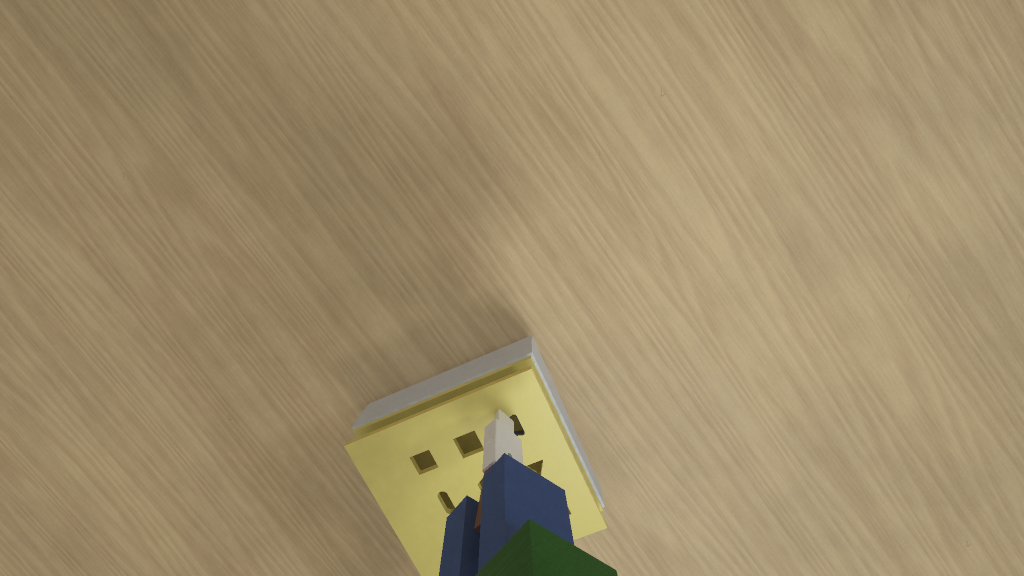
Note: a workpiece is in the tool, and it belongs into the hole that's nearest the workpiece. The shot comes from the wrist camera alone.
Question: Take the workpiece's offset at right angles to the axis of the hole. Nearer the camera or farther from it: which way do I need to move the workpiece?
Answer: Farther from it.

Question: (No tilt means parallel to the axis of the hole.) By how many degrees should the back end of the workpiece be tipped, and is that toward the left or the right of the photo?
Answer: 2.5°, toward the left.

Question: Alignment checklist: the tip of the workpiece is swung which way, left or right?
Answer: left

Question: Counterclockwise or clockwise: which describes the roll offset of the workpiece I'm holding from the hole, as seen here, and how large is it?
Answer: Counterclockwise, 19.9°.

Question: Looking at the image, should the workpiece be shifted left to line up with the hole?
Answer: No

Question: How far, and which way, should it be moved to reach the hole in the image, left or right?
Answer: 5 mm right

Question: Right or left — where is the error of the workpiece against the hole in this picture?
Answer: Left

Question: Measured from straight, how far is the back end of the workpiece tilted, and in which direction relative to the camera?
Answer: 4.8°, away from the camera

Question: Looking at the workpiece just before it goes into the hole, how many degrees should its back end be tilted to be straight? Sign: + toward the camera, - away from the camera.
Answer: +4.8°
